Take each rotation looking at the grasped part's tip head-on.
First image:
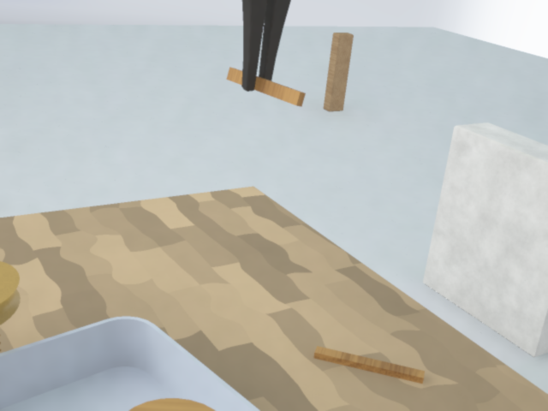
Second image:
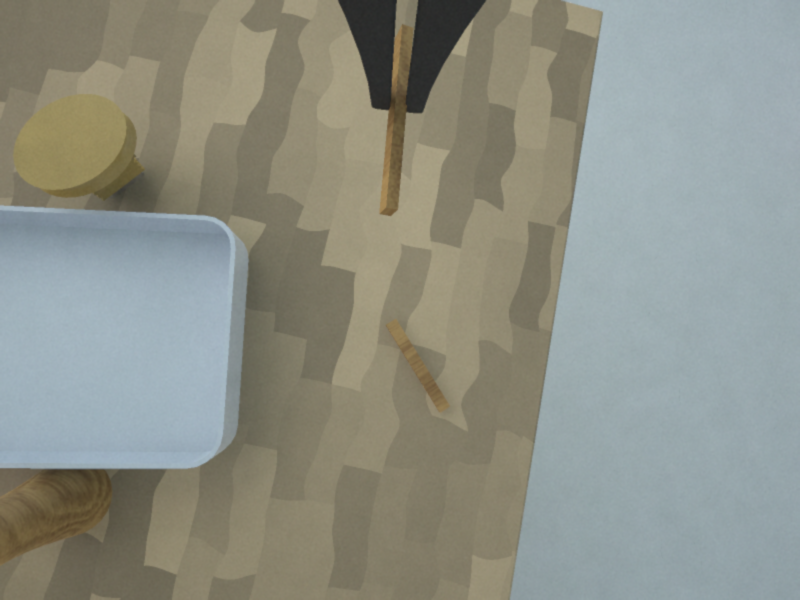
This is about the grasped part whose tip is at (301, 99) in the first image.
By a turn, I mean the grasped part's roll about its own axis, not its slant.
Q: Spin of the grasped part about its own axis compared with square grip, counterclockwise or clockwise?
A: Clockwise
